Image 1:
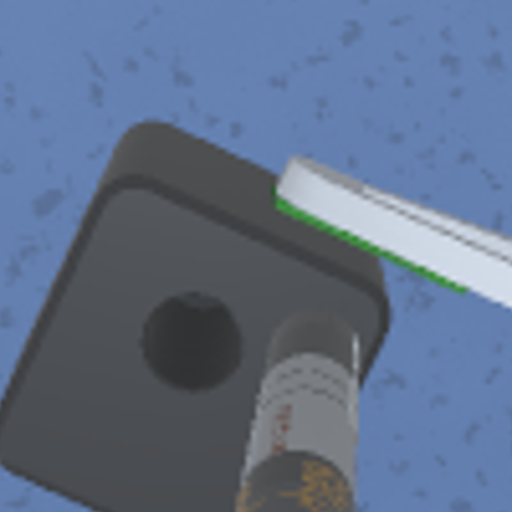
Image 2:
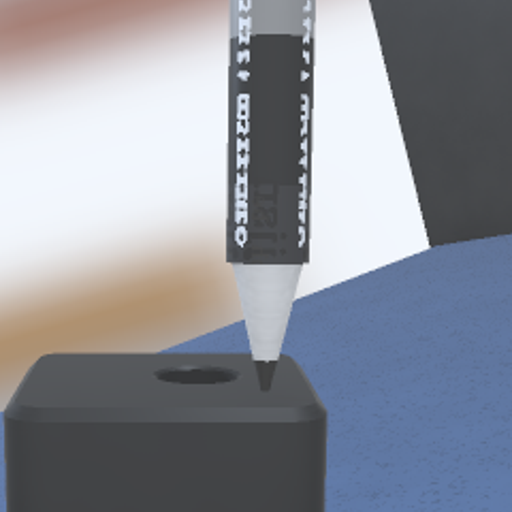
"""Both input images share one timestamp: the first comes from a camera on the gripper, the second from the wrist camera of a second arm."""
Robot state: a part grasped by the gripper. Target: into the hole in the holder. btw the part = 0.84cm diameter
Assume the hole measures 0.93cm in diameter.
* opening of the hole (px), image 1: (193, 343)
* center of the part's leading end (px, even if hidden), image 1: (318, 327)
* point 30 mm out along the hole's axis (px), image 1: (183, 417)
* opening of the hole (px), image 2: (197, 374)
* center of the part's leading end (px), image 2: (265, 391)
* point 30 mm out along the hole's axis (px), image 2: (198, 98)
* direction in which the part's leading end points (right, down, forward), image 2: [-0.01, 0.99, 0.15]
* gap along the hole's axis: 0.4 mm
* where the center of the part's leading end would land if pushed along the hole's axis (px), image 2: (264, 395)
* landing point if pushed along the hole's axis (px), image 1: (318, 326)

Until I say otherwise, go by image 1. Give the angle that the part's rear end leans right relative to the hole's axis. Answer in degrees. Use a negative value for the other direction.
-2.2

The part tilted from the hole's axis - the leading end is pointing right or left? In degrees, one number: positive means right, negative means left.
+2.2

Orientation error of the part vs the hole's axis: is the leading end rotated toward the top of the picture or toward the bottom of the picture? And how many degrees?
down, 1.4°

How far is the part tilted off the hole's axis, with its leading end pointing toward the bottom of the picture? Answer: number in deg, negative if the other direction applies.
+1.4

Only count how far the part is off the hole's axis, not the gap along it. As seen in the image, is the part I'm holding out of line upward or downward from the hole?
upward

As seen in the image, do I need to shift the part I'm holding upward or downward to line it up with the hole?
downward

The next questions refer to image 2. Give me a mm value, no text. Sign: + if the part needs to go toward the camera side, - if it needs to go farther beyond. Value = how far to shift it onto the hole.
-9.8
